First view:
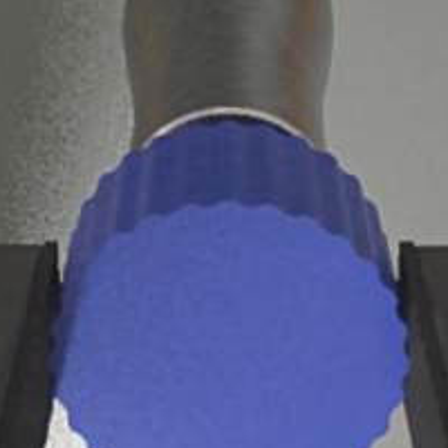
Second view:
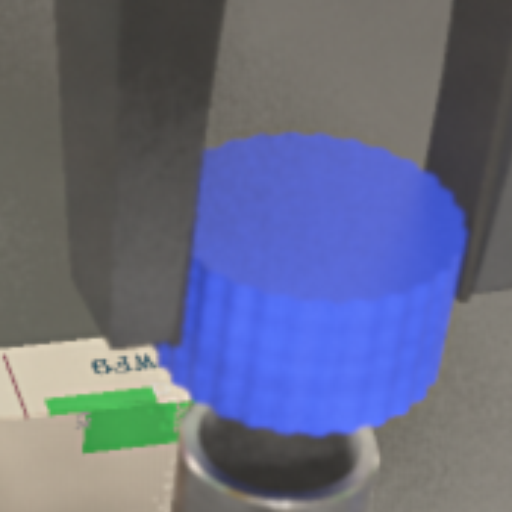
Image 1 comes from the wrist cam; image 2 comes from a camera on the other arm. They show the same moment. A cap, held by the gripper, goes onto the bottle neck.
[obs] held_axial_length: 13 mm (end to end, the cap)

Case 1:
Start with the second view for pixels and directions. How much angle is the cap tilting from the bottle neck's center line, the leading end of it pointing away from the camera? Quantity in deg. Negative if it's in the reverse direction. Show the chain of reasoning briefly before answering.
If it were straight, the cap would be seen about 53° from end-on
It's seen about 53° from end-on
Its rear end leans 53 - 53 = 0°
Final answer: 0
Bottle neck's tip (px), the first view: (228, 206)
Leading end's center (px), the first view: (228, 268)
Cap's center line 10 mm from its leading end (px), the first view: (228, 338)
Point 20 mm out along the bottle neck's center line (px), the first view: (228, 333)
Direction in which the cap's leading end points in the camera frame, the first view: [0.03, -0.36, 0.93]
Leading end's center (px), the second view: (294, 343)
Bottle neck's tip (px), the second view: (279, 438)
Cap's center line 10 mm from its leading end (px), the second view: (309, 246)
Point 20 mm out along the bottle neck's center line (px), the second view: (308, 253)
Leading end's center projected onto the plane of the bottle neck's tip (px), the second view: (279, 438)
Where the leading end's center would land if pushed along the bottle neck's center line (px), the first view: (228, 206)
